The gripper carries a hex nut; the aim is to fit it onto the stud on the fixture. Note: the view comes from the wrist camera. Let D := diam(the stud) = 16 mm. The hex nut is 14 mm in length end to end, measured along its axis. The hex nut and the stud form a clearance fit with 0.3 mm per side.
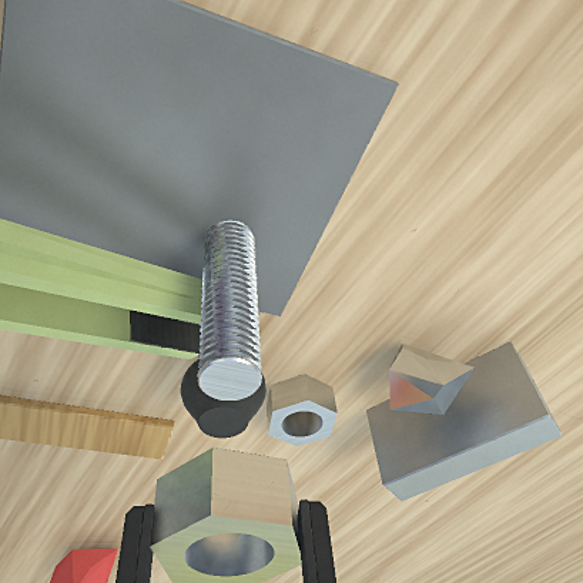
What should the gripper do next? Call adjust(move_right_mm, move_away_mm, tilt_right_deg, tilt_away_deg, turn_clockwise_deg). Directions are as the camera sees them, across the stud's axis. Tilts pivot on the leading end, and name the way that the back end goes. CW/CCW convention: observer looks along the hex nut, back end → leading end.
adjust(0.0, 0.0, 0, 0, 0)

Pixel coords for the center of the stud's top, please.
(229, 381)

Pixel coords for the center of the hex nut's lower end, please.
(229, 488)

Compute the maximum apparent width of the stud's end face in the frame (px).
61 px

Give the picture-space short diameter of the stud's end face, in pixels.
40 px

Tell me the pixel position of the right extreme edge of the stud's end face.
(260, 380)

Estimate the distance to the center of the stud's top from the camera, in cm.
14.2 cm

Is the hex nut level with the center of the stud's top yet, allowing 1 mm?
No

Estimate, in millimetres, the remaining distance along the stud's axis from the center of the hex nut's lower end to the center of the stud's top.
28 mm

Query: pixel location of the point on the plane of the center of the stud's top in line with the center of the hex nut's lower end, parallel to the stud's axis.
(229, 381)

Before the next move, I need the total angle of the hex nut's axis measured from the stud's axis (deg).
0.0°
